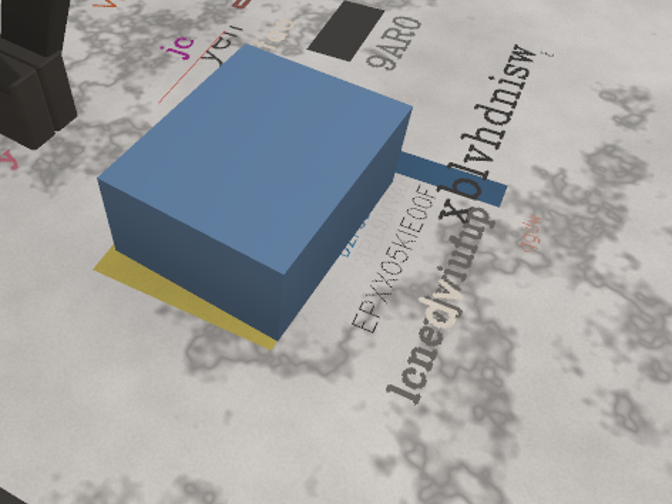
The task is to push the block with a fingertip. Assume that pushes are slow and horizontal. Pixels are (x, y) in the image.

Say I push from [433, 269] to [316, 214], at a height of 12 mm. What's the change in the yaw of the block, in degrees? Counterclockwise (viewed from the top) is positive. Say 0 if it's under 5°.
0
